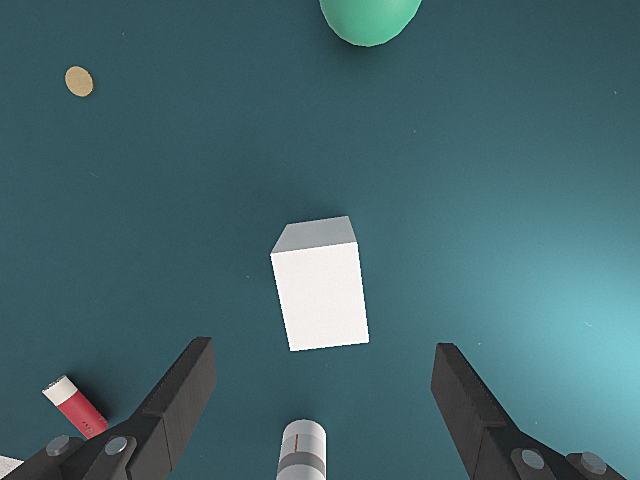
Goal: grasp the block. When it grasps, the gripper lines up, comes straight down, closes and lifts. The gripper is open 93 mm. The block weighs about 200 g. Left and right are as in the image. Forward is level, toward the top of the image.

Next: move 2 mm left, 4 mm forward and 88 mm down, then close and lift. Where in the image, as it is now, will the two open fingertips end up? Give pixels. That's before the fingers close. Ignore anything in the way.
(256, 272) and (387, 275)

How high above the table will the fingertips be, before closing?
34 mm

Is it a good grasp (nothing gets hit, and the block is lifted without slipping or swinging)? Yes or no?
Yes

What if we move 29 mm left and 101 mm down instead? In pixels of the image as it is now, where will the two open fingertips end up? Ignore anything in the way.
(225, 270) and (348, 273)

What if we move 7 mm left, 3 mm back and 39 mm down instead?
(227, 317) and (394, 321)
